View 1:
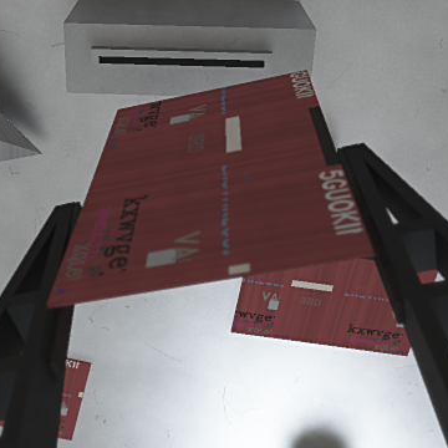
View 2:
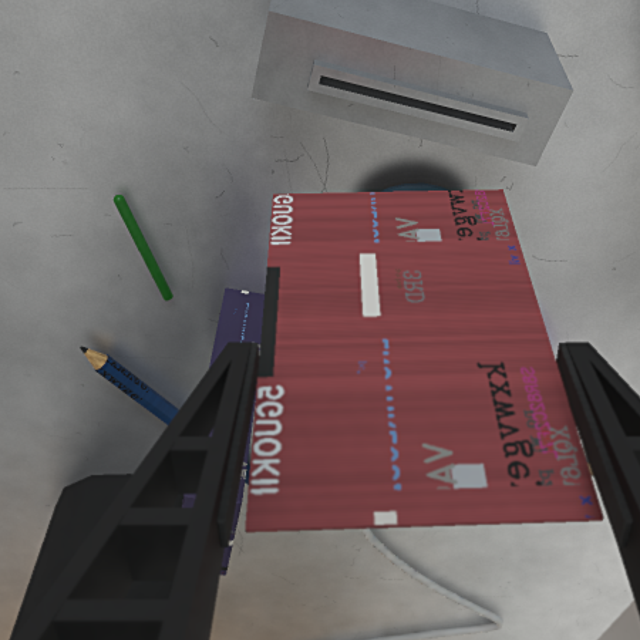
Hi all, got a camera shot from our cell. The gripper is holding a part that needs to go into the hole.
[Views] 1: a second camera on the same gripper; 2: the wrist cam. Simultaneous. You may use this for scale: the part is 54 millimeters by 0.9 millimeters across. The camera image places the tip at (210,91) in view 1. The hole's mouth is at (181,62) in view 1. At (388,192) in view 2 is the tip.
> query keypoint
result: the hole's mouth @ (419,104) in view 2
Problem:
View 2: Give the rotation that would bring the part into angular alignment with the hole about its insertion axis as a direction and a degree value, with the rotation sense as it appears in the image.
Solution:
clockwise 15 deg
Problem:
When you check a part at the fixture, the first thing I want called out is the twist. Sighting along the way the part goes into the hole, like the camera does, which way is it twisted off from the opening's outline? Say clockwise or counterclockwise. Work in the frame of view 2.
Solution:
counterclockwise
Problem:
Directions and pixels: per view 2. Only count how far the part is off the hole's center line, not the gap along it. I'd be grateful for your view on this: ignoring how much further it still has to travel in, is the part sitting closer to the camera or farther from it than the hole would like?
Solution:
farther
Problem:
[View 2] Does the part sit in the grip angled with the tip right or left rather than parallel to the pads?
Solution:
left
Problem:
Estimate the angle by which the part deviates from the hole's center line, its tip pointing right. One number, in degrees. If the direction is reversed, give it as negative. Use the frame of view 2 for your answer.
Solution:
-2
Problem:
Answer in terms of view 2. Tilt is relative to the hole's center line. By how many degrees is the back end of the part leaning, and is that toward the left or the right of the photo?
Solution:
2°, toward the right.
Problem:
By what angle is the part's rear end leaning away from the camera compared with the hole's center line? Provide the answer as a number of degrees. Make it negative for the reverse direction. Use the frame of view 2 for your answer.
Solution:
1
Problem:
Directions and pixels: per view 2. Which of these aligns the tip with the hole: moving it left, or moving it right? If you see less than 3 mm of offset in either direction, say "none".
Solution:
right
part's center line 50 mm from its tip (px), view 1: (207,176)
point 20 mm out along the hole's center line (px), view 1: (180,83)
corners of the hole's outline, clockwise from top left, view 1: (98,56), (264,60), (264,67), (98,63)
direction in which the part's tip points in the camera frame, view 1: [0.08, -0.38, 0.92]
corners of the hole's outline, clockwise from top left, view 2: (321,75), (516,124), (513,132), (318,84)
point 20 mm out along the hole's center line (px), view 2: (424,142)
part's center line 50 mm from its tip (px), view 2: (405,349)
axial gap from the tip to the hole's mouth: 39 mm
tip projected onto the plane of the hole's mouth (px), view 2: (384,112)
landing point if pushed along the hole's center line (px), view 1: (207,48)
